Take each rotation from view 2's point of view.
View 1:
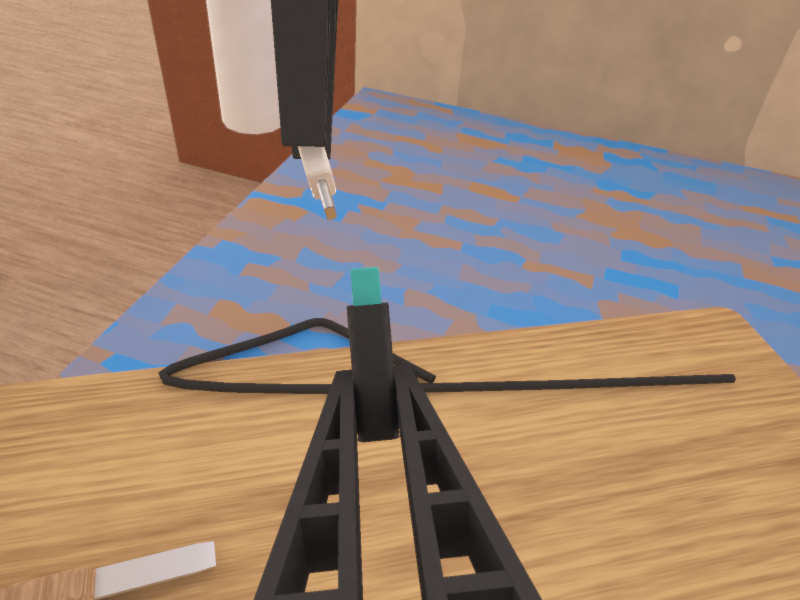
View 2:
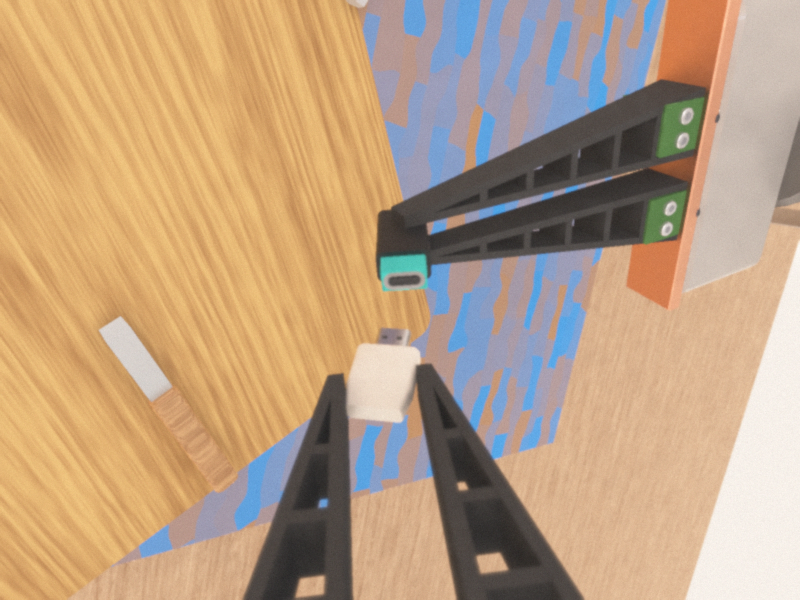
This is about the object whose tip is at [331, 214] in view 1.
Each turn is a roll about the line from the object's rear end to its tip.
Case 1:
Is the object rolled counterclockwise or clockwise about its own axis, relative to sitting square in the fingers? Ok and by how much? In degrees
Counterclockwise, 3 degrees
